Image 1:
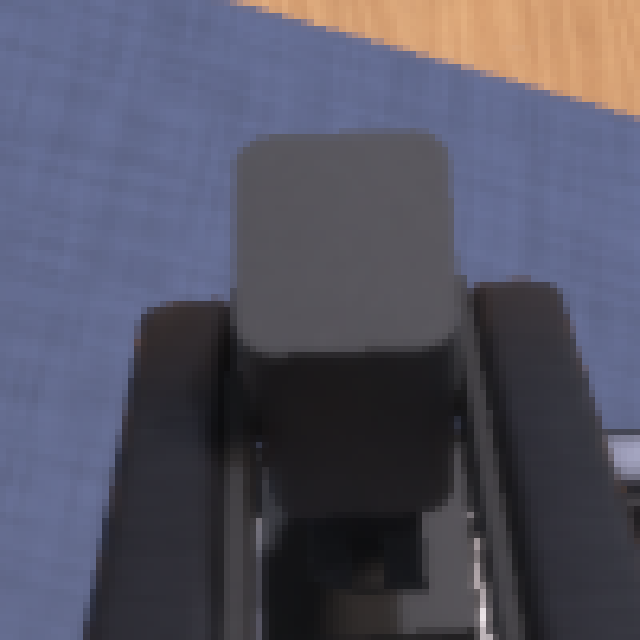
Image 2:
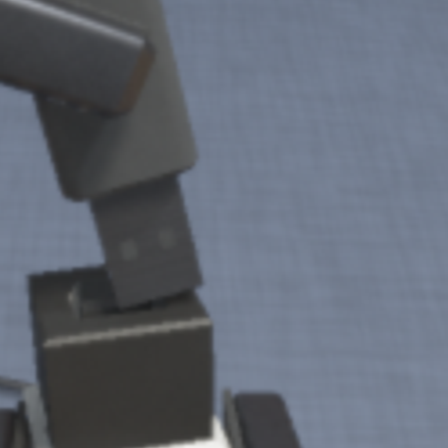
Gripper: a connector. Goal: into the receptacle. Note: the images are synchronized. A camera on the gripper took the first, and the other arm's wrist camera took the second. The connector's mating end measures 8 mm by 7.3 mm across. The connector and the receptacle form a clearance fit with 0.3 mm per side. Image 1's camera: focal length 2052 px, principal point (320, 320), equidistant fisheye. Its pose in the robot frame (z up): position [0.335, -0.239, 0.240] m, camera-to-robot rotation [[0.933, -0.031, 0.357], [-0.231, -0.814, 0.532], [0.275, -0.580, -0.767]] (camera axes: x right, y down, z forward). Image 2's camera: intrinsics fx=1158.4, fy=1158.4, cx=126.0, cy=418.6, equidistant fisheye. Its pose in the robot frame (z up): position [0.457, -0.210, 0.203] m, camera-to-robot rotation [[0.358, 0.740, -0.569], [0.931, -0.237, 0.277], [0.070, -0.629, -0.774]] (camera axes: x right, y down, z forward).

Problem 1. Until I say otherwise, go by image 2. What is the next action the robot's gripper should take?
Swing the connector's rear end 11° to the right, pivoting on its tip. Shift the connector 3.8 mm to the left. Then push it straight in.
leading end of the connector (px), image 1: (364, 480)
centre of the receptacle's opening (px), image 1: (365, 537)
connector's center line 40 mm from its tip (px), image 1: (344, 243)
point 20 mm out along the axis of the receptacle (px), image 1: (356, 386)
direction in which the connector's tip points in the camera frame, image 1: [0.05, 0.37, 0.93]
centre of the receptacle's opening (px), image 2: (115, 294)
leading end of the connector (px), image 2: (155, 282)
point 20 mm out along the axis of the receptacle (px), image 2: (102, 89)
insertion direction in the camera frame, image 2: [0.05, 0.84, 0.55]
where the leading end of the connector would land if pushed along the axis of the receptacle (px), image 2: (155, 290)
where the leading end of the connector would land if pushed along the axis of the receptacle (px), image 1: (365, 486)
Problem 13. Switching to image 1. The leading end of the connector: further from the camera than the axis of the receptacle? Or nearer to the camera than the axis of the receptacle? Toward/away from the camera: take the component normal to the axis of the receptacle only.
further
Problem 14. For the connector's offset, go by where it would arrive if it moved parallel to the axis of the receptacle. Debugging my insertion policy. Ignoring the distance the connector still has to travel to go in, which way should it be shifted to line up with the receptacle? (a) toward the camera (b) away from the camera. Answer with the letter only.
a
